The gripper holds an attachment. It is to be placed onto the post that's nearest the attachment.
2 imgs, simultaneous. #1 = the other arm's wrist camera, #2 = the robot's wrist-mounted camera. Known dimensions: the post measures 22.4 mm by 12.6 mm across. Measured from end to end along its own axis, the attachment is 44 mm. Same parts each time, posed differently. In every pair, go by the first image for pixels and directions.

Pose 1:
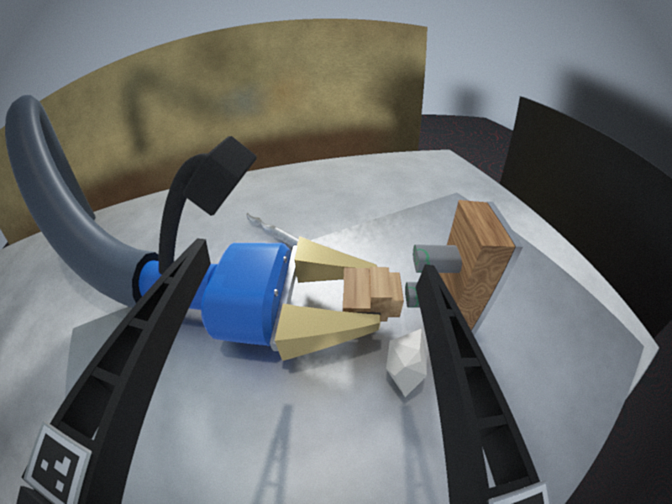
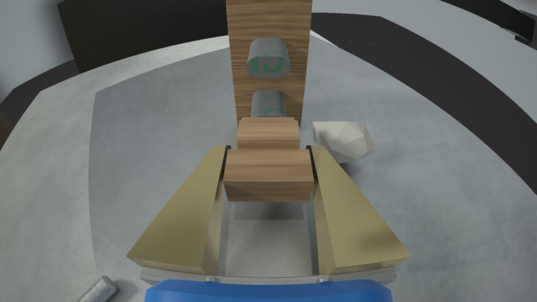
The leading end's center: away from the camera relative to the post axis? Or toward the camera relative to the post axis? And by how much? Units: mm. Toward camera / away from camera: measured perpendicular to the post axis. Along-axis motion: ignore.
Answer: 0 mm

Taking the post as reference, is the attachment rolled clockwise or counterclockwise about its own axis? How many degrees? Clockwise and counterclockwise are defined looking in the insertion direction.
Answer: 0 deg

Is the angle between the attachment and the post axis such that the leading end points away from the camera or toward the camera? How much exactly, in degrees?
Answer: 0 deg

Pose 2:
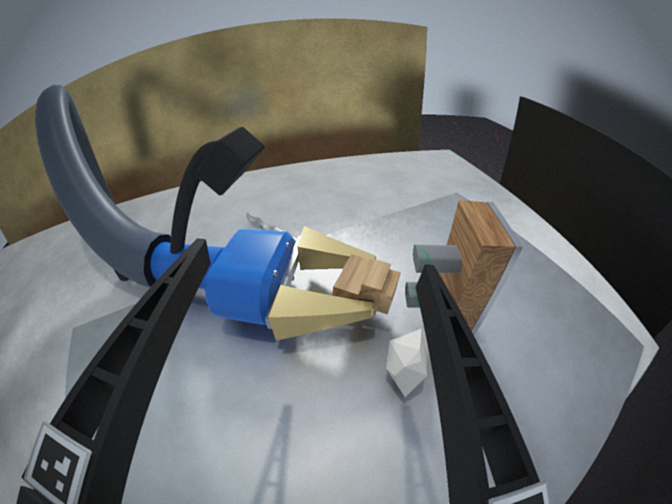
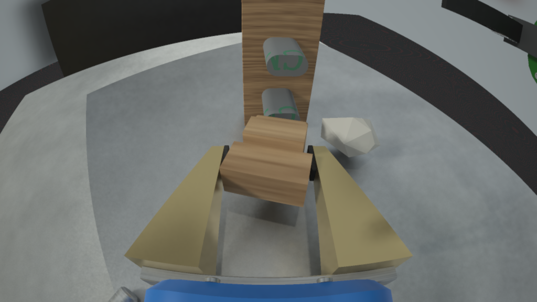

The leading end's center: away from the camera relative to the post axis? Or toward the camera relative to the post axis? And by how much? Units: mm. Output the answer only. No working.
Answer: away, 2 mm

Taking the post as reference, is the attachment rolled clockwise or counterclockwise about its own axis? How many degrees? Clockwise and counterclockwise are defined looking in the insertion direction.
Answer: counterclockwise, 2 deg

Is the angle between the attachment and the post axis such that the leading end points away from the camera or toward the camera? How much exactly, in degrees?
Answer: toward, 10 deg

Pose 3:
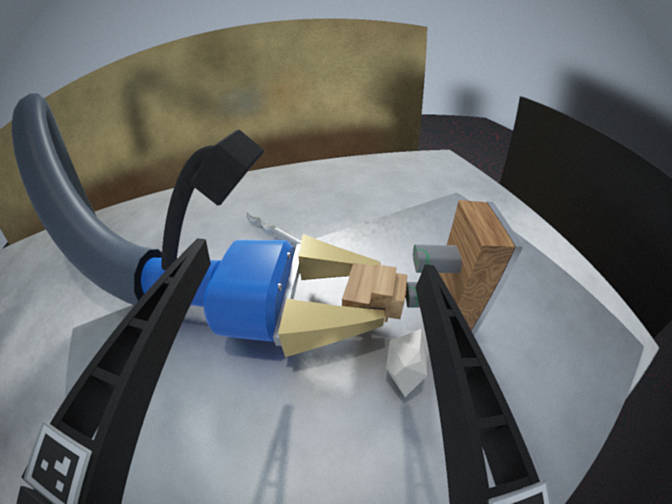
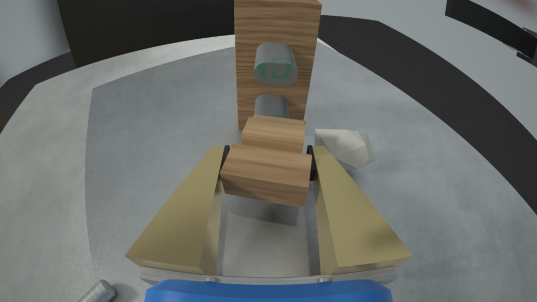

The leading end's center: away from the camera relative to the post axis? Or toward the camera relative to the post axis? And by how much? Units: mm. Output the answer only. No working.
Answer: toward, 5 mm

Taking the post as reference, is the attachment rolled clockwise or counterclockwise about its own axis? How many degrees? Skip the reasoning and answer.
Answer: counterclockwise, 3 deg

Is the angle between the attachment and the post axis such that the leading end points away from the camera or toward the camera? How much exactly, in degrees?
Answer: toward, 8 deg

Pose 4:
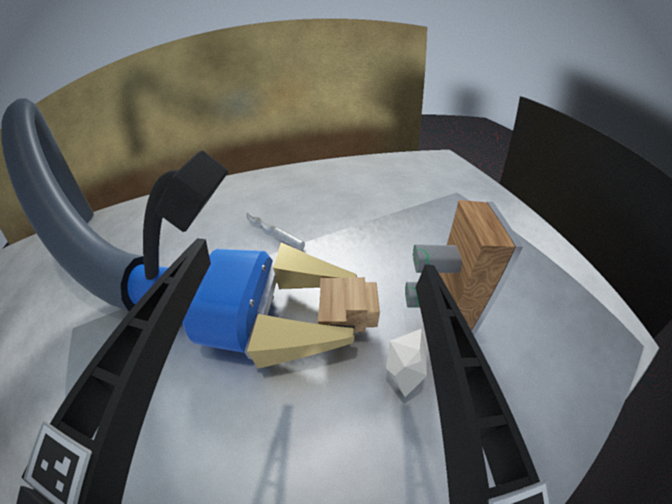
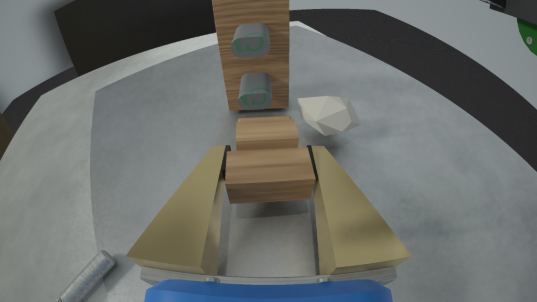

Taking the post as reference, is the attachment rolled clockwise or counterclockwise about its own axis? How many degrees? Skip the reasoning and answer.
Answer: clockwise, 2 deg

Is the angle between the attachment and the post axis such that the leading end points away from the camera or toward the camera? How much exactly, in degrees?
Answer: away, 1 deg
